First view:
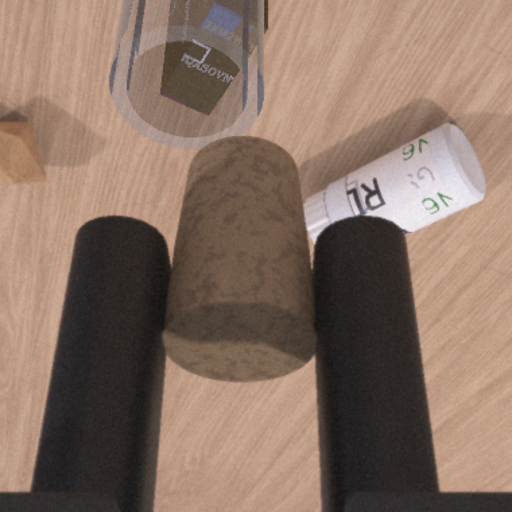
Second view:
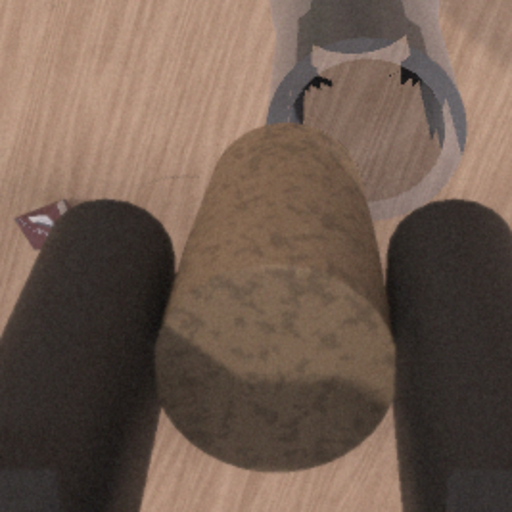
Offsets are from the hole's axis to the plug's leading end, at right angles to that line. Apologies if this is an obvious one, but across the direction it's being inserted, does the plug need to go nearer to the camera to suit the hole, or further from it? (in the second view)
further
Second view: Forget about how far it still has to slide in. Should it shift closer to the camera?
No
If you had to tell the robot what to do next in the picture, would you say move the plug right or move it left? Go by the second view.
I'd say move it right.
